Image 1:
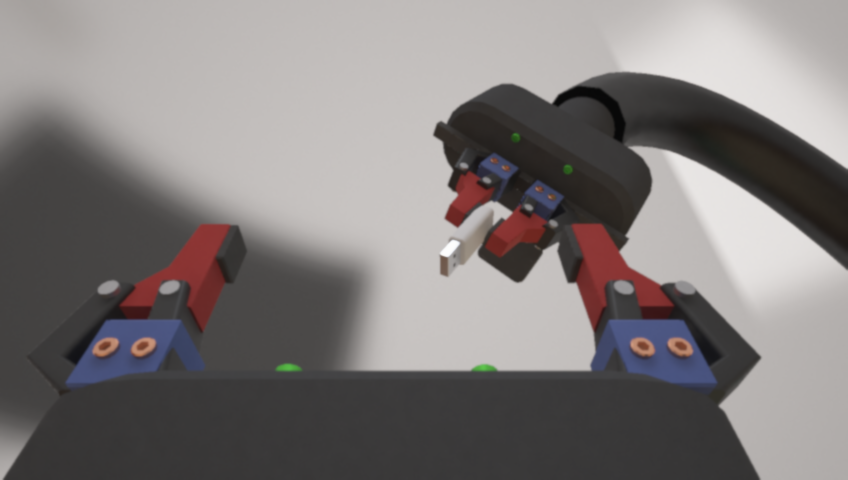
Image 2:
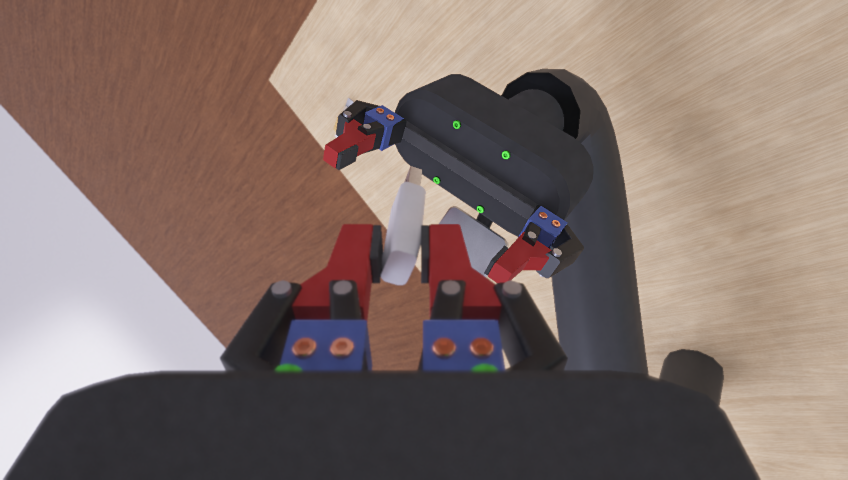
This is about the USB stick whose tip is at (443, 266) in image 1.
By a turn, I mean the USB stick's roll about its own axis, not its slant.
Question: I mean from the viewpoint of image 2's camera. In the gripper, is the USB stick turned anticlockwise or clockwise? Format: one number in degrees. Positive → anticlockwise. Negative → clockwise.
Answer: -19

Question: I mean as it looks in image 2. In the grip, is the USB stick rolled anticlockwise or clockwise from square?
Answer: Clockwise

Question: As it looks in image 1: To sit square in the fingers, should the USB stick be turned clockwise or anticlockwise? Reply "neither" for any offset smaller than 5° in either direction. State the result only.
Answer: Clockwise
